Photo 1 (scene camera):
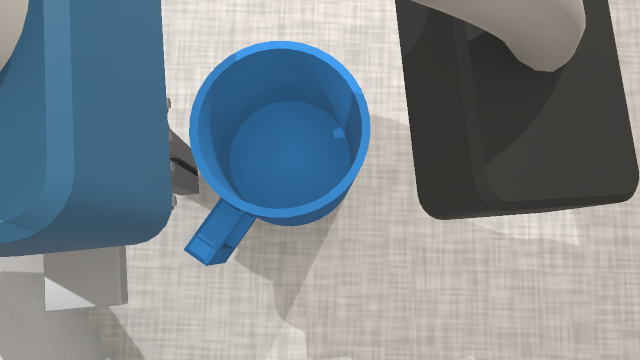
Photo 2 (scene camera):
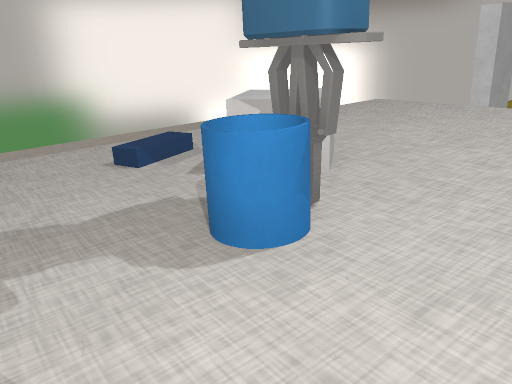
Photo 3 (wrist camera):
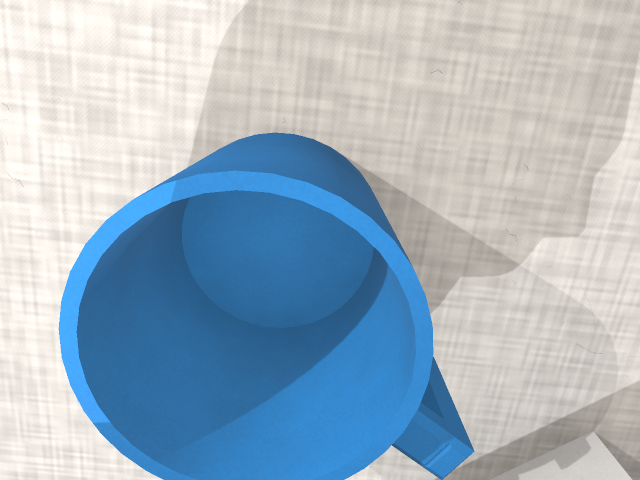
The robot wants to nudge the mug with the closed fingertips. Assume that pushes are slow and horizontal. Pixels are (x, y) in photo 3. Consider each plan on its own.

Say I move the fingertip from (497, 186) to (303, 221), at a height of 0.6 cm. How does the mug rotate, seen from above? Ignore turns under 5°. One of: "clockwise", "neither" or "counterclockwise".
counterclockwise

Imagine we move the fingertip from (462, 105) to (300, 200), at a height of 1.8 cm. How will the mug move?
It slides, and turns counterclockwise by about 40° (seen from above).

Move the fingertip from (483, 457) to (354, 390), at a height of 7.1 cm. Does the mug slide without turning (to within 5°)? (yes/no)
yes
